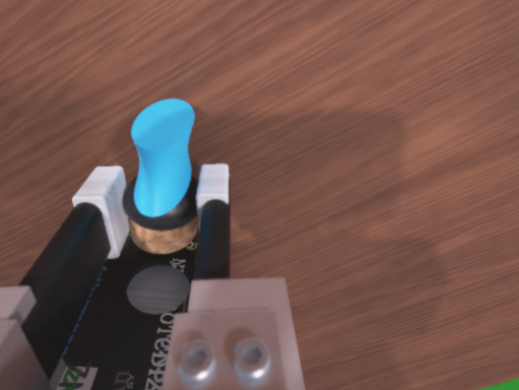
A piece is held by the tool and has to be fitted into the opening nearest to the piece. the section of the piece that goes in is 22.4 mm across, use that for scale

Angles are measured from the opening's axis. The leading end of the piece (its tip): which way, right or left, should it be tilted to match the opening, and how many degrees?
Left, 3°
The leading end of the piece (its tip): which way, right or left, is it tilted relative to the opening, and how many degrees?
Right, 3°
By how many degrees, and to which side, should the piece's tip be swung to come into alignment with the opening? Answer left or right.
3 degrees, left
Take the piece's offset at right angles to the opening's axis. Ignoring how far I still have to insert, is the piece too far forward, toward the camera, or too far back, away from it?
It's too far back.
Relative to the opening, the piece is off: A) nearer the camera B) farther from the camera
B
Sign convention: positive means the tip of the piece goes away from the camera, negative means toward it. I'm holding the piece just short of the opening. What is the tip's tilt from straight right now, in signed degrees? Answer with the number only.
-2
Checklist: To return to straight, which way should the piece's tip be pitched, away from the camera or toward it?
The tip should be pitched 2° away from the camera.
